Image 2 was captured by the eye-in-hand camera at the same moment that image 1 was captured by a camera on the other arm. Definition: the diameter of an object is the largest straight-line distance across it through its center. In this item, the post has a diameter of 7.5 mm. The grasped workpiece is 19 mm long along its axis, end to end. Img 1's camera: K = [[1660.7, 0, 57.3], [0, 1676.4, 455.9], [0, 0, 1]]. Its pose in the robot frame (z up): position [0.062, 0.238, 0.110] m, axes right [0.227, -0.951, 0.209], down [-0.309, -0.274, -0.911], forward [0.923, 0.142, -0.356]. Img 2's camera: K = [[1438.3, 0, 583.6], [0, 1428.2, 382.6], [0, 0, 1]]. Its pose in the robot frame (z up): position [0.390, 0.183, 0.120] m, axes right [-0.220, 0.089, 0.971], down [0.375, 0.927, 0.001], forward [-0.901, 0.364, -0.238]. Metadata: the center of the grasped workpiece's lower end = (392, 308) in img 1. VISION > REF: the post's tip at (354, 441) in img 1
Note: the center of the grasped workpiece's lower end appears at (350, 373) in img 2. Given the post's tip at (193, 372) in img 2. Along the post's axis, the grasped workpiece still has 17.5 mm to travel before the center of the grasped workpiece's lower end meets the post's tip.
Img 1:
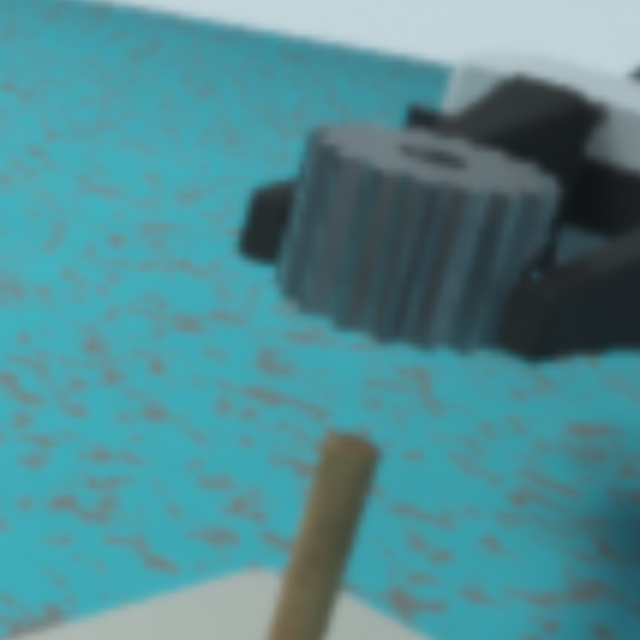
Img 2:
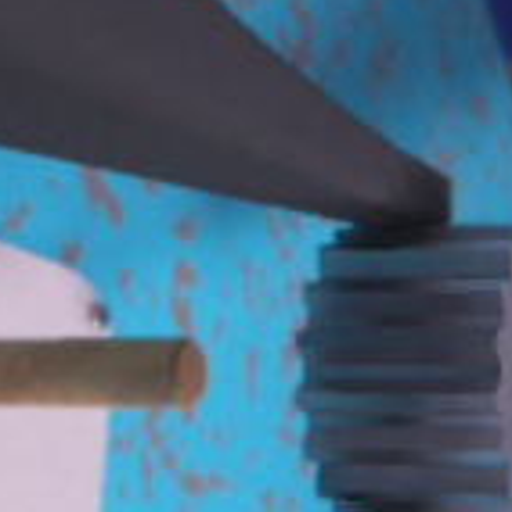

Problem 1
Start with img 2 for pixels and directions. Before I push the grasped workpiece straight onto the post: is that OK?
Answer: Not yet. Swing the grasped workpiece's back end 3° towards the camera, pivoting on its leading end. Then push it straight on.
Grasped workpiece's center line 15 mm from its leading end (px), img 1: (424, 189)
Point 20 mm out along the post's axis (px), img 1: (399, 289)
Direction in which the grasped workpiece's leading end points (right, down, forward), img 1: [-0.18, 0.90, 0.40]
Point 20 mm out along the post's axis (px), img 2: (372, 371)
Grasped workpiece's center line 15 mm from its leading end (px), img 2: (493, 373)
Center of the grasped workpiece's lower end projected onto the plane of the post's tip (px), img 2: (193, 373)
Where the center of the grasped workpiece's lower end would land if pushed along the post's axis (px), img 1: (353, 440)
